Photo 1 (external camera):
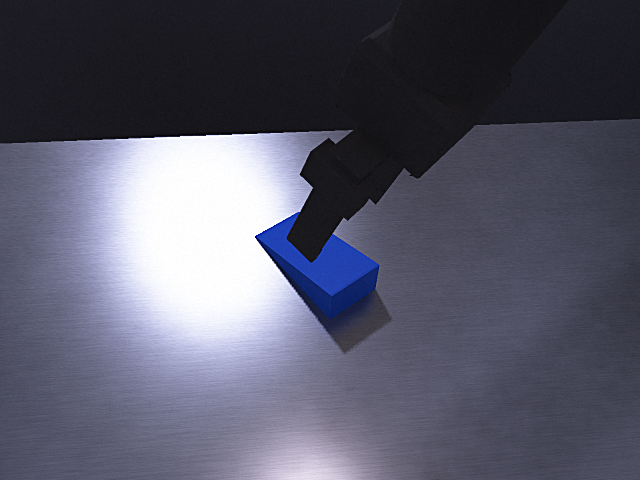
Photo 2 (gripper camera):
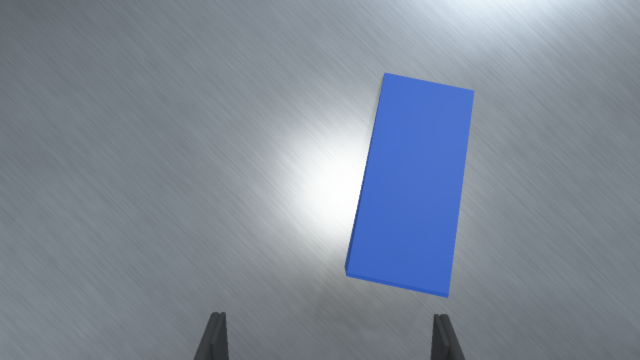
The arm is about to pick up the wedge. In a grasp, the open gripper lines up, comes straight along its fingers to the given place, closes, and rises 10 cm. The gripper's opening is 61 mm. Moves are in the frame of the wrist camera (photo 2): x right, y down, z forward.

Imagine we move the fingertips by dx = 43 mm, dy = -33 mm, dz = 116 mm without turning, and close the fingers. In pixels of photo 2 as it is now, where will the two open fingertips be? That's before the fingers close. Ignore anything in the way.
(348, 211) and (464, 212)

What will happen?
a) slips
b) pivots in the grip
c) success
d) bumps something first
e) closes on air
c

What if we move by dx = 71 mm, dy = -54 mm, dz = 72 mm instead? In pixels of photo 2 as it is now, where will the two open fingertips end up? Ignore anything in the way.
(418, 169) and (557, 170)

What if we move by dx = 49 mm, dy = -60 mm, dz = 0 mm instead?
(390, 143) and (595, 144)
